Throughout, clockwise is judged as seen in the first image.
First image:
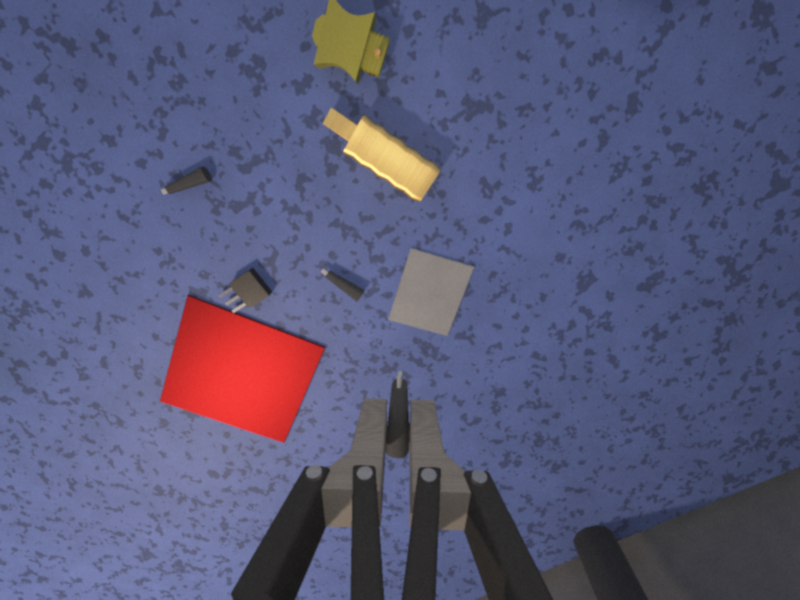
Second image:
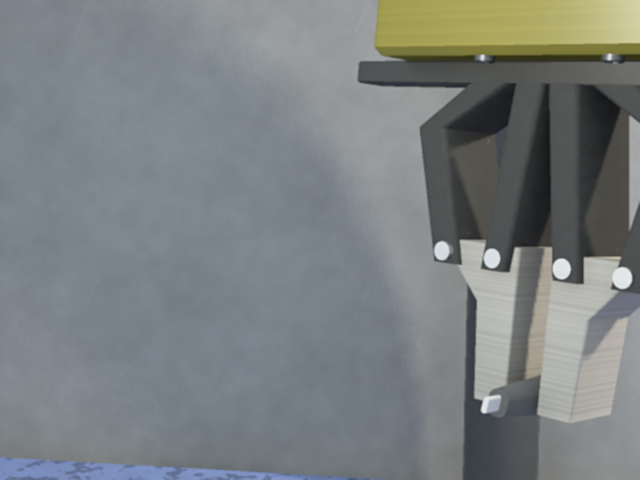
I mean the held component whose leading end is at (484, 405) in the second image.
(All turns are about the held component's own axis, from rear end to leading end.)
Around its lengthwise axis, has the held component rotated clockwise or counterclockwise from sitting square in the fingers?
Clockwise
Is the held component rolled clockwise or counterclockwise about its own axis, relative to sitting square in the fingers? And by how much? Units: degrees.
Clockwise, 10°
